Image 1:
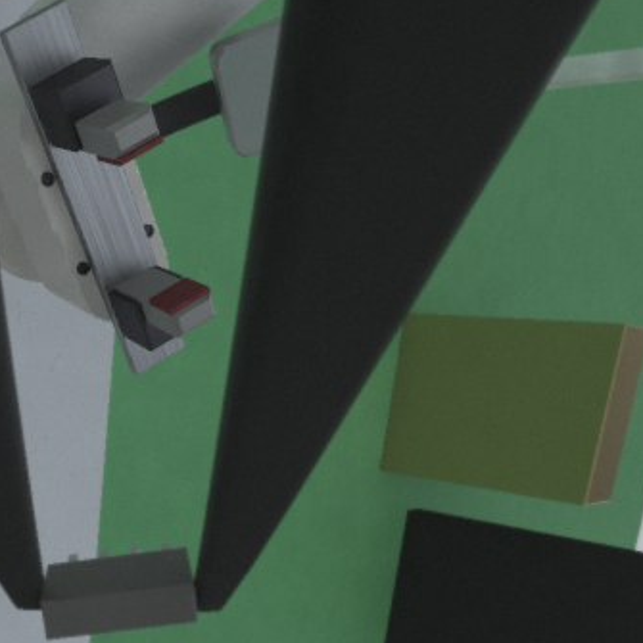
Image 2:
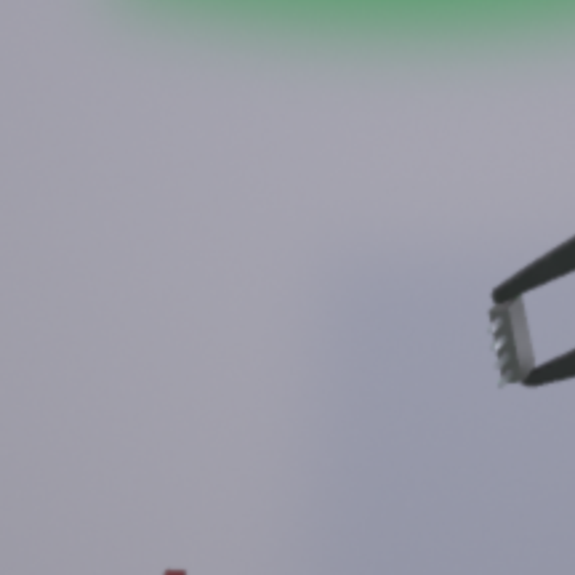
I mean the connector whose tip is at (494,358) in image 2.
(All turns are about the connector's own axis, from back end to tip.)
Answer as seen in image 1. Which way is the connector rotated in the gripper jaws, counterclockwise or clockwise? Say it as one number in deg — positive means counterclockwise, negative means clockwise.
+7.9

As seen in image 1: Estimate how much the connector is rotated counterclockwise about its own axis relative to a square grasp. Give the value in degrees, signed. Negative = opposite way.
+7.9

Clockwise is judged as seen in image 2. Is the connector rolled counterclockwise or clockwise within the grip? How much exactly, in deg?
Clockwise, 7.9°

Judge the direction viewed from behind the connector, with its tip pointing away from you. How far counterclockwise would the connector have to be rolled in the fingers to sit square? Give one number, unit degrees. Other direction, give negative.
-7.9
